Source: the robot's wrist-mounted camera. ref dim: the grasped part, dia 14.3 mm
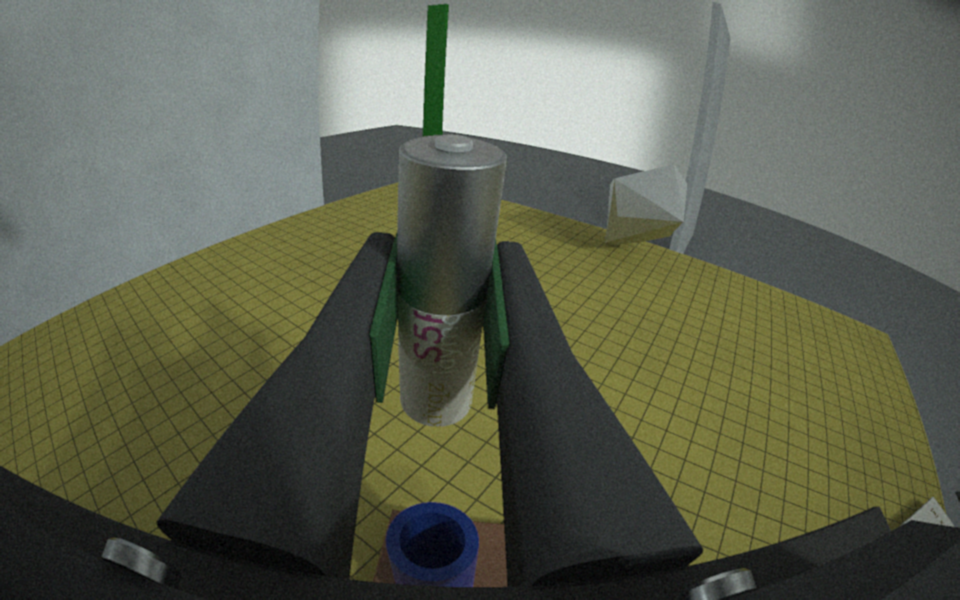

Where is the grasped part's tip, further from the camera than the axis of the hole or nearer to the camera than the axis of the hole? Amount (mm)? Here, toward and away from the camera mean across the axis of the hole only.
13.6 mm further
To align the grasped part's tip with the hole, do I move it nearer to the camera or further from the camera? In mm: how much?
13.6 mm nearer
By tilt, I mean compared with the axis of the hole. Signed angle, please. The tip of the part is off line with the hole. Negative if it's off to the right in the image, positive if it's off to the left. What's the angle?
2°
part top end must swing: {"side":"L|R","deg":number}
{"side":"L","deg":2}
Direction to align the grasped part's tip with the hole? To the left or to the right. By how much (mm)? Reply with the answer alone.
1.5 mm left
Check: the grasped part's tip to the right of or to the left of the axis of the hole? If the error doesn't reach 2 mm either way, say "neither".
neither
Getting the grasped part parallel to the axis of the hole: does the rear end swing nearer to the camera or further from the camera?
further
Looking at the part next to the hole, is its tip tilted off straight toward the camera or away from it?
Its tip is tilted off away from the camera.
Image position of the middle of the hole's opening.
(432, 539)
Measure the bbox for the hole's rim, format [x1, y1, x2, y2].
[399, 512, 465, 568]
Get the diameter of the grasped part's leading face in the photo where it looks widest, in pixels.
71
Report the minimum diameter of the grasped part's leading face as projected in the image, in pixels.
54
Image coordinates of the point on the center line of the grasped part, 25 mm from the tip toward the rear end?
(441, 299)
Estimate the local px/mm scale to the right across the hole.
4.2
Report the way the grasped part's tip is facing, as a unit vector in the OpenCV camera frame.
[-0.10, 0.80, 0.60]
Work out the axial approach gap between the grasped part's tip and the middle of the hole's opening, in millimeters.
34.4
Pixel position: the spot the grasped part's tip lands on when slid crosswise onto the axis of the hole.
(428, 452)
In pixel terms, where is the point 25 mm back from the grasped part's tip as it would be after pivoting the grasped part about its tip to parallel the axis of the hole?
(436, 290)
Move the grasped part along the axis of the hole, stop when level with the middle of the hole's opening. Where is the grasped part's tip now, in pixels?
(436, 493)
